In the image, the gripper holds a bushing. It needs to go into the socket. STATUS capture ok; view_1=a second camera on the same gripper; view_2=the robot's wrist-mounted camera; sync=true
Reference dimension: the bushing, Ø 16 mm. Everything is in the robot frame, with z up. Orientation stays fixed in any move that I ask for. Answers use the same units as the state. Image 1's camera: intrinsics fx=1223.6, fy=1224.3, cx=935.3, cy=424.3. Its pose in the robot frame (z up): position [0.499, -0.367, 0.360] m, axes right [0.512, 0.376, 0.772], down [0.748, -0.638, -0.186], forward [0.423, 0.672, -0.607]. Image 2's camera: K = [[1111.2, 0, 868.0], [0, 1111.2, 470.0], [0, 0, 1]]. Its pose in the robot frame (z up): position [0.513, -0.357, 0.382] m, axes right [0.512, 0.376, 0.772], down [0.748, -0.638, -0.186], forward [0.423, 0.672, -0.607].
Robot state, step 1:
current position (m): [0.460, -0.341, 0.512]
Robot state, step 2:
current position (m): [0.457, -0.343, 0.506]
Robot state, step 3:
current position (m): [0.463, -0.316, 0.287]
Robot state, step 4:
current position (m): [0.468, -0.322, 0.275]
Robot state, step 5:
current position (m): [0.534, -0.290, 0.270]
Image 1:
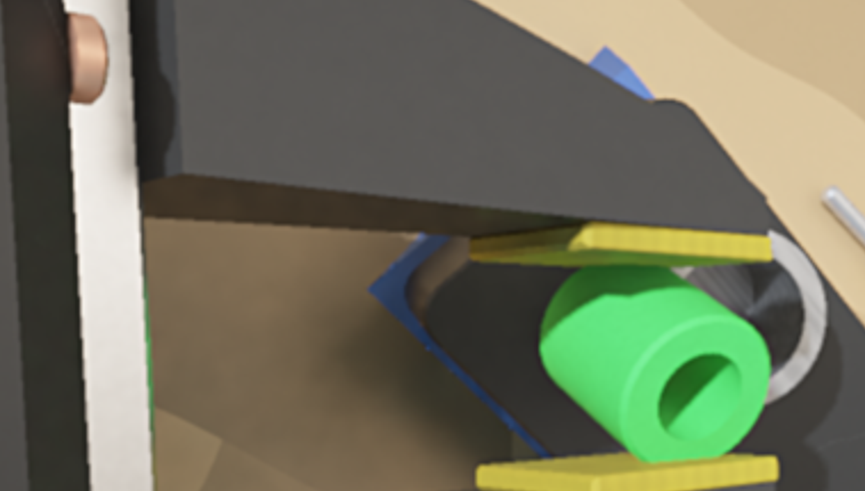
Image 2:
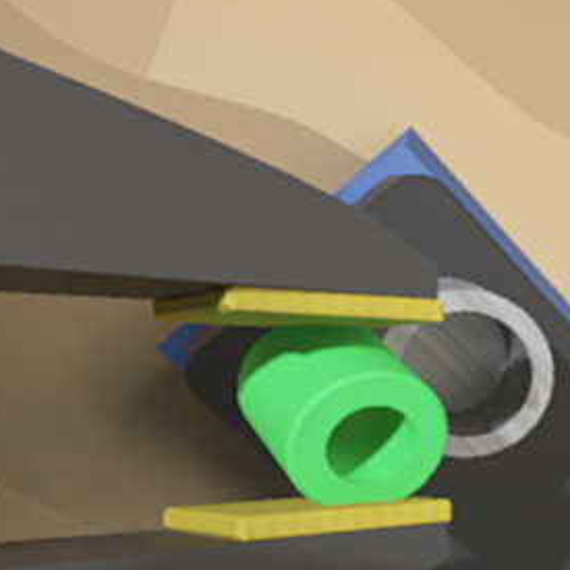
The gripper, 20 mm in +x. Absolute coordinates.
[0.554, -0.290, 0.270]

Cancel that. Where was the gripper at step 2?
[0.457, -0.343, 0.506]

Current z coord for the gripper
0.270
